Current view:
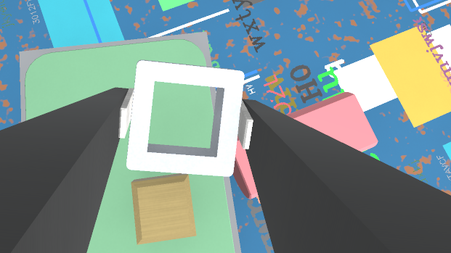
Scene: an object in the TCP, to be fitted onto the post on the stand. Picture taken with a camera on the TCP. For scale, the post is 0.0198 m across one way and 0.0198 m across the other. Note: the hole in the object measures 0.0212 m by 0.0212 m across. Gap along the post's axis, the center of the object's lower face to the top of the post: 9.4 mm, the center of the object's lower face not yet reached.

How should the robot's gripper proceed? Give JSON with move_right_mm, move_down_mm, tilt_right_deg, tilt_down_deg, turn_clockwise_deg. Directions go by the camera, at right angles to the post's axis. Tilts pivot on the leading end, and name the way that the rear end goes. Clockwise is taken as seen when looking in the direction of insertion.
{"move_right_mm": -5.6, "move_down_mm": 30.5, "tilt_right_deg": -4, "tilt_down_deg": -17, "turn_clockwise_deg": -12}

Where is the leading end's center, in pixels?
(181, 113)

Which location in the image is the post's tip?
(163, 209)

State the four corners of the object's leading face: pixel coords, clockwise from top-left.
(137, 59), (235, 69), (224, 166), (126, 159)

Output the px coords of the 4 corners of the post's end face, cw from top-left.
(137, 187), (183, 181), (190, 231), (142, 238)

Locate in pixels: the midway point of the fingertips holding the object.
(184, 105)

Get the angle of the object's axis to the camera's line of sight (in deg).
12.3 degrees

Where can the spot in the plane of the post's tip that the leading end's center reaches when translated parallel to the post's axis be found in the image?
(180, 117)
